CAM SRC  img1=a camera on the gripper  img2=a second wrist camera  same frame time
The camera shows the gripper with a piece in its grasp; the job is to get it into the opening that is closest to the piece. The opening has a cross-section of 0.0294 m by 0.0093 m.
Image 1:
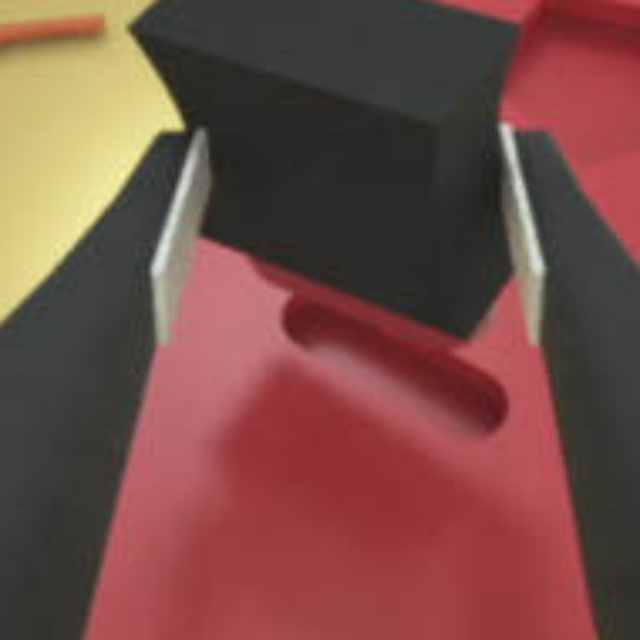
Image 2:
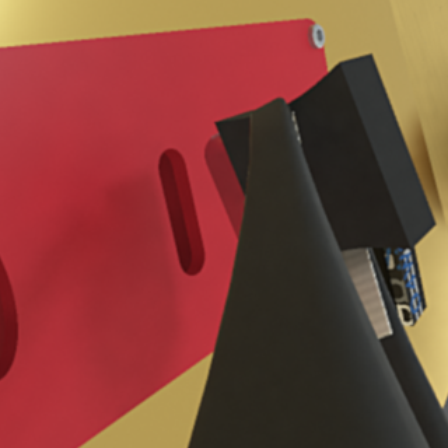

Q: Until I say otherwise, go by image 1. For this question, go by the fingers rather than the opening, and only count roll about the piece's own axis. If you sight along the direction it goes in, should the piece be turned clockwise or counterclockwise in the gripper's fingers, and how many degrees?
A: Counterclockwise, 32 degrees
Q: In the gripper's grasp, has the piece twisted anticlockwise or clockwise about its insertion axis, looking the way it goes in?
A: Clockwise
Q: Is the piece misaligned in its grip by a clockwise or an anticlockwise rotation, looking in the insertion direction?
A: Clockwise
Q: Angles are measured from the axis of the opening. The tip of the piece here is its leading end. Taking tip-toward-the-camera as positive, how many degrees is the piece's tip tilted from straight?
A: 8 degrees
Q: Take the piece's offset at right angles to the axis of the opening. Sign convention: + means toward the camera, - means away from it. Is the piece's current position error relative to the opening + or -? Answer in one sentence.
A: The error is +.
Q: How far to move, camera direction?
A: 2 mm away from the camera.
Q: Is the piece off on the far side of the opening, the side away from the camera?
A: No
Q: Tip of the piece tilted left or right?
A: Right
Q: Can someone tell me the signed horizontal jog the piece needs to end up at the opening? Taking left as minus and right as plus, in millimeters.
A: +3 mm
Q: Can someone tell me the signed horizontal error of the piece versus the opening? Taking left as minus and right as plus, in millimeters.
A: -3 mm
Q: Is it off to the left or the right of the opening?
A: left
